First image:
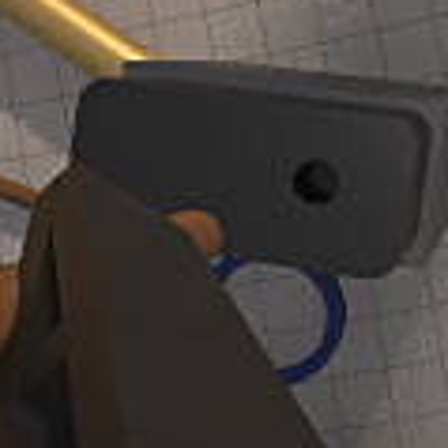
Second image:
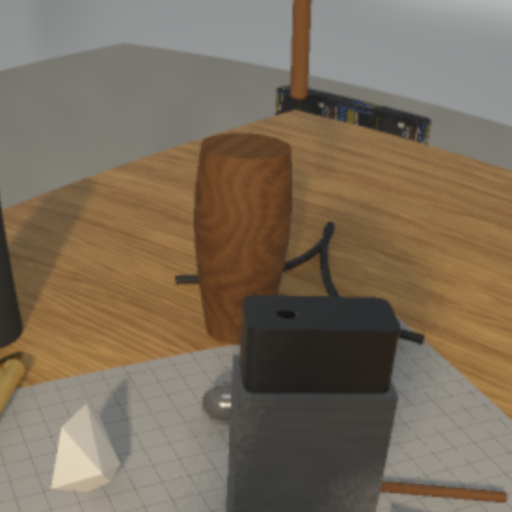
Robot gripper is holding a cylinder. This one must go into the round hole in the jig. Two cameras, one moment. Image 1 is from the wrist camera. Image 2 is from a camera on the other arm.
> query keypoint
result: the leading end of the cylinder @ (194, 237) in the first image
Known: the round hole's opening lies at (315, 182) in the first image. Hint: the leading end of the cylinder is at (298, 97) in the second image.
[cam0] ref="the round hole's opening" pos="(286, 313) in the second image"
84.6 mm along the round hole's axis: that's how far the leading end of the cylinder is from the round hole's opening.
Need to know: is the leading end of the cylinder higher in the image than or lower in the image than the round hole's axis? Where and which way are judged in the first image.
Higher
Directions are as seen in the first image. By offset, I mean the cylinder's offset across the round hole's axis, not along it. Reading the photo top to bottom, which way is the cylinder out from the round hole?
Toward the top
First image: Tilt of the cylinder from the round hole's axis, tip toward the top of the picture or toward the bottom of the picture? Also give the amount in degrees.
Can't tell exactly from this view: somewhere between 20 deg up and 13 deg down. A closer look or another angle would help.
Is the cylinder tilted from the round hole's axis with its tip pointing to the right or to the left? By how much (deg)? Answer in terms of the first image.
Unclear from this view: probably between 20 deg left and 13 deg right. A closer look or another angle would help.
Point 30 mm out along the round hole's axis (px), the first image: (278, 202)
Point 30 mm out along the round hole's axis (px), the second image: (292, 241)
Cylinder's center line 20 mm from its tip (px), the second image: (300, 40)
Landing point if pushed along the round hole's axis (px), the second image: (281, 316)
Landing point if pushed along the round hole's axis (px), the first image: (330, 169)
